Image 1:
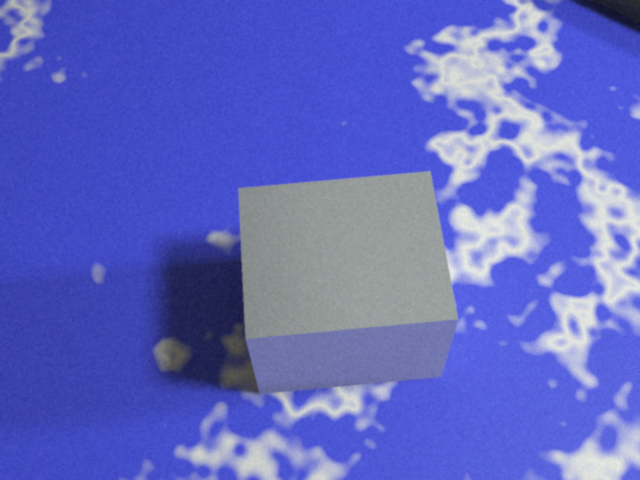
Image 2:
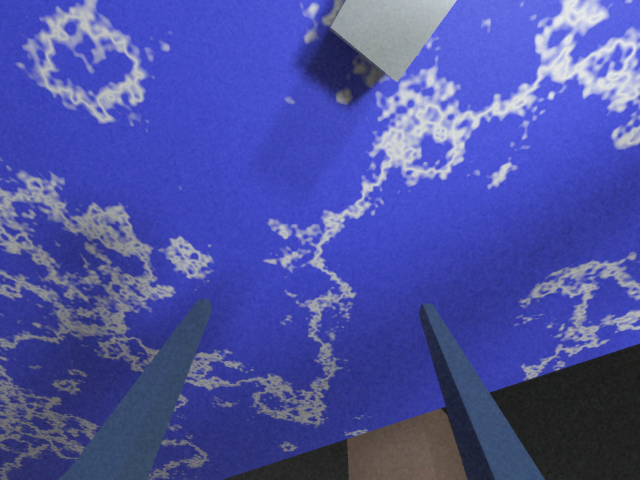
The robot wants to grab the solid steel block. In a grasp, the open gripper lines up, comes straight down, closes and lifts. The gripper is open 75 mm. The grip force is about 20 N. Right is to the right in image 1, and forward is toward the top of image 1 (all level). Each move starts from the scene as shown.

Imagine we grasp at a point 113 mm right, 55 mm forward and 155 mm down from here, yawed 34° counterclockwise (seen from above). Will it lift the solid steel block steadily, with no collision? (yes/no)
no

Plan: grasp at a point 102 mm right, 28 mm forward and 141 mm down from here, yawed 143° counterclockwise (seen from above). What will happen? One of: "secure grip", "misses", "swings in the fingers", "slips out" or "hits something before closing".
secure grip

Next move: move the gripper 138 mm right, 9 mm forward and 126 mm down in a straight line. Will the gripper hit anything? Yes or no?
No

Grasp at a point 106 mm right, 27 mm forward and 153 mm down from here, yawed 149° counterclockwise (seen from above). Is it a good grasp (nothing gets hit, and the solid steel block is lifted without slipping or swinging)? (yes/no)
yes

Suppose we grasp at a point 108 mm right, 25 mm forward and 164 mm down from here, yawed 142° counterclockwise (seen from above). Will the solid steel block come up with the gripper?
Yes

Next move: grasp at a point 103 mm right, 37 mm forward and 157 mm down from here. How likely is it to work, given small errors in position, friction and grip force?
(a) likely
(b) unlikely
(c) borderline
b
